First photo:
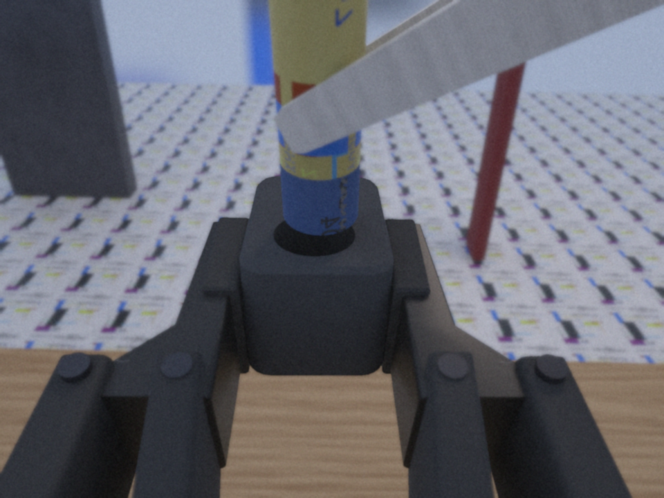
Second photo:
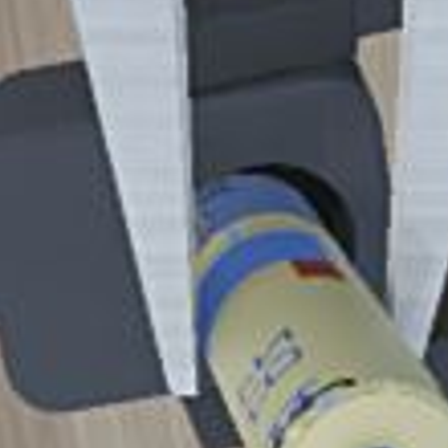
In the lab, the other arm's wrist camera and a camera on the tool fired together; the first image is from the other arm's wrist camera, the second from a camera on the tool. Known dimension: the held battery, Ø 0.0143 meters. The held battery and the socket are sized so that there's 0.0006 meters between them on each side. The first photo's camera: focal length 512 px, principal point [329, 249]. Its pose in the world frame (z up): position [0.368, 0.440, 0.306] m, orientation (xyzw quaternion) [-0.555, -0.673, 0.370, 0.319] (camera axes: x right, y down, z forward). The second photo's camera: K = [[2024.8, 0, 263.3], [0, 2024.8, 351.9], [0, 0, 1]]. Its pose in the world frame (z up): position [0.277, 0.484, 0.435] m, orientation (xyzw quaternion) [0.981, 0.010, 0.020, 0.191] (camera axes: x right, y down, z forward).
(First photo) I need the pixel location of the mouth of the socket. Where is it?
[314, 233]
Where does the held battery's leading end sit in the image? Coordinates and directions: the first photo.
[320, 213]
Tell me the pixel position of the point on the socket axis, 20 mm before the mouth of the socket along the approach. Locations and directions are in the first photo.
[315, 132]
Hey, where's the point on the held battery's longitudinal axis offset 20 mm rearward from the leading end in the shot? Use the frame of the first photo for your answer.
[319, 116]
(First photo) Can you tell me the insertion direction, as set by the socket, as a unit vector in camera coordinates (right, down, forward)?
[-0.02, 0.84, 0.54]
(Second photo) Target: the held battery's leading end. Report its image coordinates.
[242, 248]
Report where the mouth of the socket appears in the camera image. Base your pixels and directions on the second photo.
[272, 244]
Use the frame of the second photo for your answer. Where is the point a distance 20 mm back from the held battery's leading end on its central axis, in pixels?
[287, 326]
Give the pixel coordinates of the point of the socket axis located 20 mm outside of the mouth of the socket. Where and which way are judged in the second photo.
[287, 322]
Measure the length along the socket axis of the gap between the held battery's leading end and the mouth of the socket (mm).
3
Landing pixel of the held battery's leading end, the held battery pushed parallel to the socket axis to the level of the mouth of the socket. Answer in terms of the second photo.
[241, 238]
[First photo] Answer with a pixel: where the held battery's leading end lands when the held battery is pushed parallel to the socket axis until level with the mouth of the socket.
[320, 226]
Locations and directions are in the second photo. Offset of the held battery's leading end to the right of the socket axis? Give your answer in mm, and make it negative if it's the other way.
-3
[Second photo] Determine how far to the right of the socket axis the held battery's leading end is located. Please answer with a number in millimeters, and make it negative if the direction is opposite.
-3
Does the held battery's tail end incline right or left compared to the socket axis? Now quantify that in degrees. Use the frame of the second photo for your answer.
8 deg right
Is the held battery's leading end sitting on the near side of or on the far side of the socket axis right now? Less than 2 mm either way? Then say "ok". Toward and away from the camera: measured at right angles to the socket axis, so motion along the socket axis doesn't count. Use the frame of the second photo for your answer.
ok
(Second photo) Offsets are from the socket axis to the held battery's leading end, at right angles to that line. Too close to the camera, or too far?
Too close.
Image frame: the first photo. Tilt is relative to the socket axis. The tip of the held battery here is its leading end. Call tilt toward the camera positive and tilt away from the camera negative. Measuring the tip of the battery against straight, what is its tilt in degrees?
-8°
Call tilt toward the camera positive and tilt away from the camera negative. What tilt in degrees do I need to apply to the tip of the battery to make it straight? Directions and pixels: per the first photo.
+8°
